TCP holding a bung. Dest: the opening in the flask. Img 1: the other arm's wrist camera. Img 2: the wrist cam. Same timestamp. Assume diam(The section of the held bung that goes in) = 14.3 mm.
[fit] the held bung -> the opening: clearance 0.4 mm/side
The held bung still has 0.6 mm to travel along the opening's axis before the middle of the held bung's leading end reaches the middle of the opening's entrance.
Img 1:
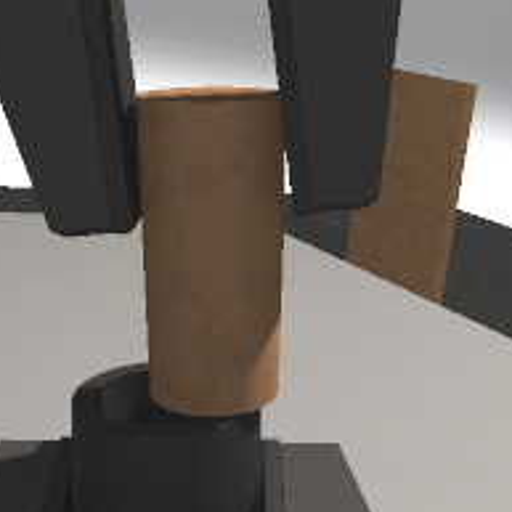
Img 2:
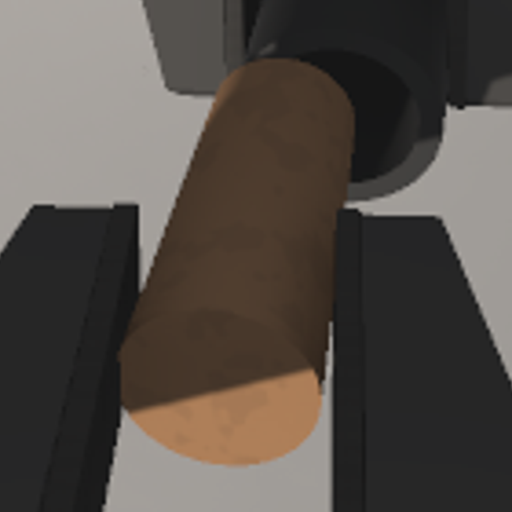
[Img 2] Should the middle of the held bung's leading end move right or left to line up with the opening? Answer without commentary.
right

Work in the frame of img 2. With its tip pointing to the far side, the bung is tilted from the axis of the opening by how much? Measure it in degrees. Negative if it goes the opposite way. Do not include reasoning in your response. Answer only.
0
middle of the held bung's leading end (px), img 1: (214, 389)
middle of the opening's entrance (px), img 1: (166, 394)
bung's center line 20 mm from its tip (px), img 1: (212, 199)
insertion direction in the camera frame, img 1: [0.01, 1.00, 0.10]
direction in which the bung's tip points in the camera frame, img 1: [0.01, 1.00, 0.10]
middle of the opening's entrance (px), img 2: (337, 118)
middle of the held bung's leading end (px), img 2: (283, 117)
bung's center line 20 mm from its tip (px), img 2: (244, 278)
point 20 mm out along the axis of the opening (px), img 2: (307, 278)
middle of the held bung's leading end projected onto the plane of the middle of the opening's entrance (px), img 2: (284, 113)
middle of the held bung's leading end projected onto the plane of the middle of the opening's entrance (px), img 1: (214, 395)
